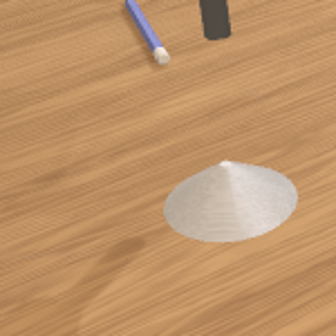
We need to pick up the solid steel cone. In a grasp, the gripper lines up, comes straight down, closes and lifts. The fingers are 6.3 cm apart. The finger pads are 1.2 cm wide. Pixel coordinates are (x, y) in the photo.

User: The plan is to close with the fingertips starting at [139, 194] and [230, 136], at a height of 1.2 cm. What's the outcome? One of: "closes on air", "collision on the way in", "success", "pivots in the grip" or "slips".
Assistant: closes on air
